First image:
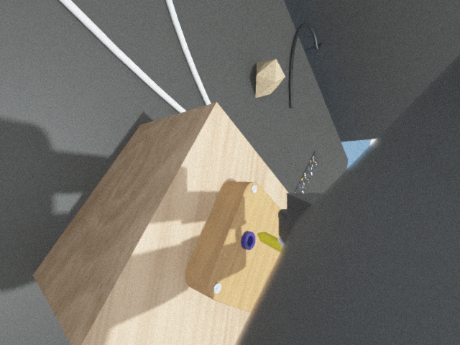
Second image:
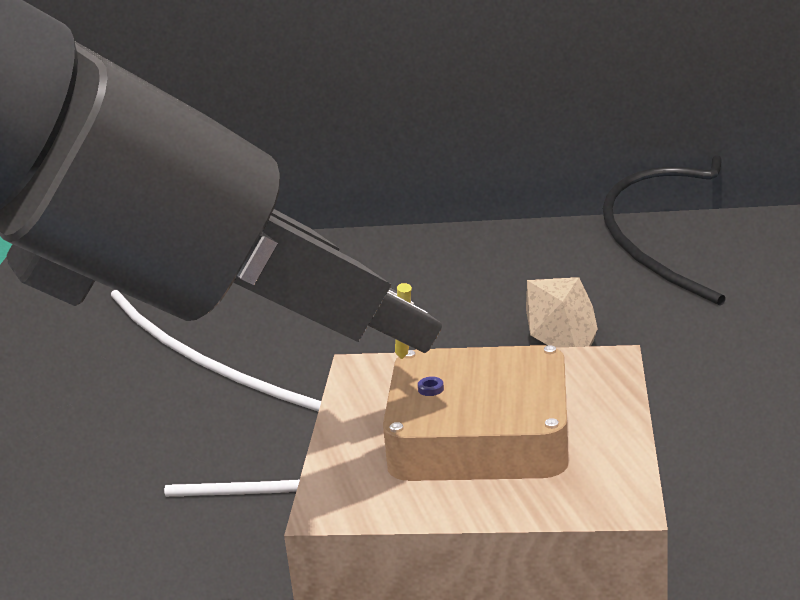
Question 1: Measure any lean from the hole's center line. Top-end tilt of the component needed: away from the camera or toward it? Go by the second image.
The top end needs tilting 14° away from the camera.

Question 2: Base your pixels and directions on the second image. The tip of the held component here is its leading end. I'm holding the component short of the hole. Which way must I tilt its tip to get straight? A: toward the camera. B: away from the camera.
A

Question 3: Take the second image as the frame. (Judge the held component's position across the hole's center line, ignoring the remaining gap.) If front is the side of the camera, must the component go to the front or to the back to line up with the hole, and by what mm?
To the front, 3 mm.

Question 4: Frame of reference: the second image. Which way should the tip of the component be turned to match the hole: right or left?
Right

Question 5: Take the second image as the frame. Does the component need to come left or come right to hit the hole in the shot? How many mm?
Right, 10 mm

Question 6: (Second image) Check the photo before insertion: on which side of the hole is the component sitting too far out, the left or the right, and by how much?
The left, 10 mm
